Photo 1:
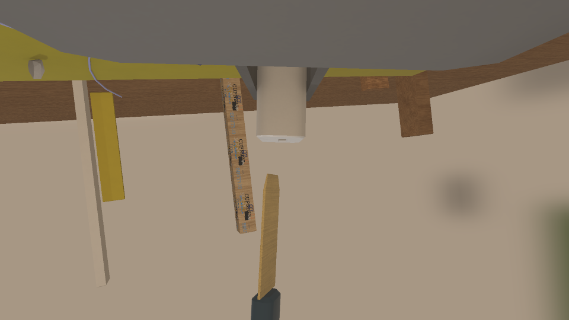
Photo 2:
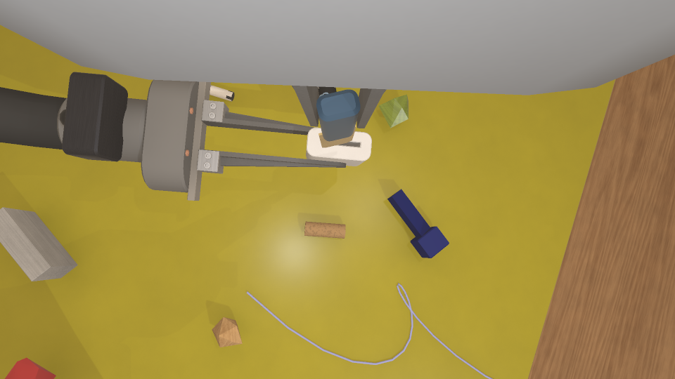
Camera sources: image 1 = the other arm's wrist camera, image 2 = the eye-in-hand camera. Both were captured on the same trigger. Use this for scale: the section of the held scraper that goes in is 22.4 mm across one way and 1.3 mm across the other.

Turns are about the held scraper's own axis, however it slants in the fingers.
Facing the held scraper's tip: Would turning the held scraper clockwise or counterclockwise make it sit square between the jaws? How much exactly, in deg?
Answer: counterclockwise, 16°
